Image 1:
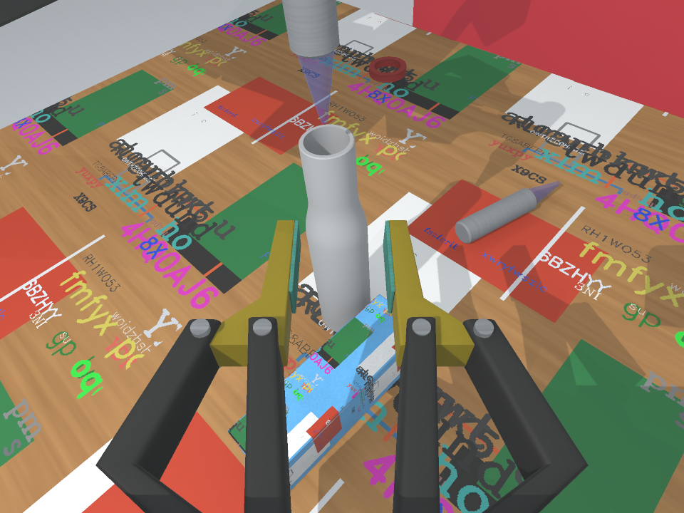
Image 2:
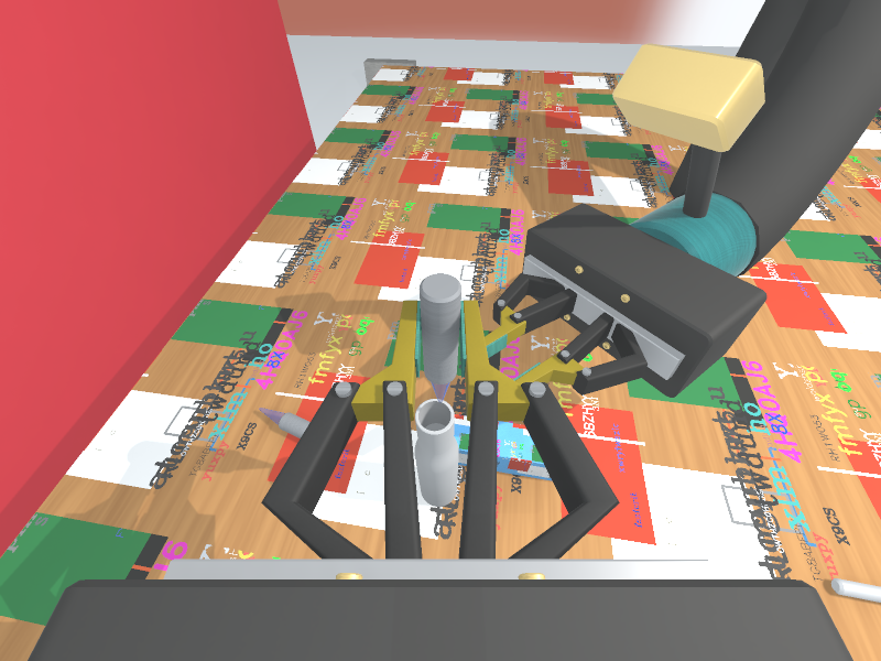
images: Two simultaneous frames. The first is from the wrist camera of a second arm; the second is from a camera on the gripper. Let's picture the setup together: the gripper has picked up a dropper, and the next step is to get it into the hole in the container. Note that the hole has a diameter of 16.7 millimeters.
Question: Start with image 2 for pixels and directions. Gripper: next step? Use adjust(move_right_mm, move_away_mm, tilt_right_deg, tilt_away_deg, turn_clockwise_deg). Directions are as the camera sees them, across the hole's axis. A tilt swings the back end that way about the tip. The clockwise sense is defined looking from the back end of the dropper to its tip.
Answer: adjust(-3.2, -2.5, -1, 0, 0)
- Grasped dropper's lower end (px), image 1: (324,121)
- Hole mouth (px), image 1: (326,140)
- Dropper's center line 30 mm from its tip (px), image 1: (313,31)
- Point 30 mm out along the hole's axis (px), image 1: (317,59)
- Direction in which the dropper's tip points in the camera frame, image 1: [0.08, 0.62, 0.78]
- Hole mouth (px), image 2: (434,415)
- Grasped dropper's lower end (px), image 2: (440,400)
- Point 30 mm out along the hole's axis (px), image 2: (432,384)
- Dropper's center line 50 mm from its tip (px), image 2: (440,336)
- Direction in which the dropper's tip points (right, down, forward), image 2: [0.00, 0.64, 0.77]
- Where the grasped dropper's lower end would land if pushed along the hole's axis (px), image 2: (440,410)
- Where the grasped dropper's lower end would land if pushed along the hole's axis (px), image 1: (327,147)
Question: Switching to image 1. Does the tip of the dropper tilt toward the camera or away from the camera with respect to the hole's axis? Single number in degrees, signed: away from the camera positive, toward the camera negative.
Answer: 0.7
